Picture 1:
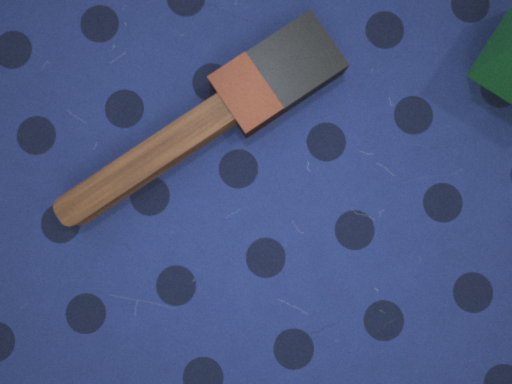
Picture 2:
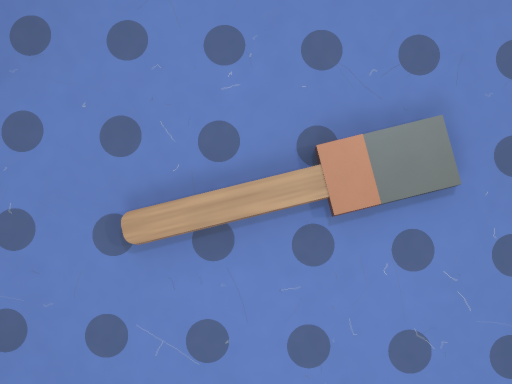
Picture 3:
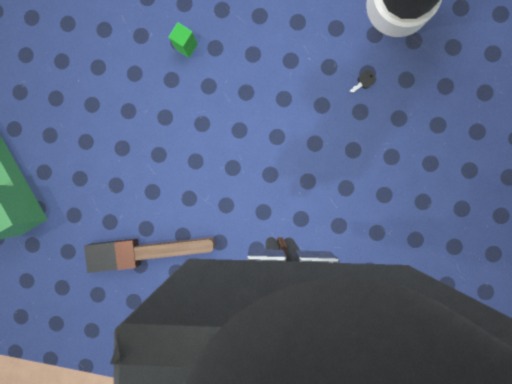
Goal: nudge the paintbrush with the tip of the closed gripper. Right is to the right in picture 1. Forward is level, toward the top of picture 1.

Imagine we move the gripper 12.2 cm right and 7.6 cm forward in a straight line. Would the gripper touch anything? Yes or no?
No
